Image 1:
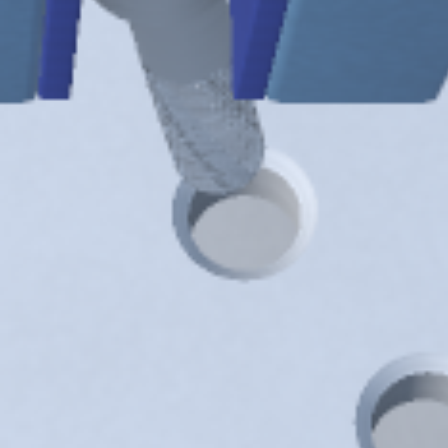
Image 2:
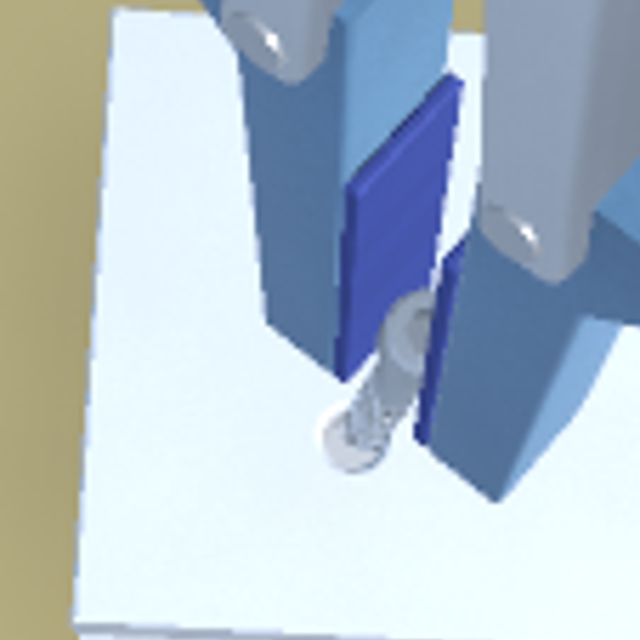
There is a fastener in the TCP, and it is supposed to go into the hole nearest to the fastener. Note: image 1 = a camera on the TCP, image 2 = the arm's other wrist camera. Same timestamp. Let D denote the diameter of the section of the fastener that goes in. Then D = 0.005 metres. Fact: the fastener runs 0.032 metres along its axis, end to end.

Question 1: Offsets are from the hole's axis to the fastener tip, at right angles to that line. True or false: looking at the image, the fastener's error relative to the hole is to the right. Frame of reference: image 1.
False
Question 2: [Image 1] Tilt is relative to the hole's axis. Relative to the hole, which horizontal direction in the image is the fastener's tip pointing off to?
Right
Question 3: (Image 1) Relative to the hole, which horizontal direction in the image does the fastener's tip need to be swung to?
Left
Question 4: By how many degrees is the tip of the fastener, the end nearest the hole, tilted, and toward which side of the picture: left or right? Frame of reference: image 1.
5° to the right
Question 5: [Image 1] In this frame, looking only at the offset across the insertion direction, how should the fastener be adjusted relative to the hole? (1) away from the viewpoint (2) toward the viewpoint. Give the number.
2
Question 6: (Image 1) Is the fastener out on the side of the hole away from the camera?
Yes
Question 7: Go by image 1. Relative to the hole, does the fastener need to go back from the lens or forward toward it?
Forward toward the lens, 0.7 mm.
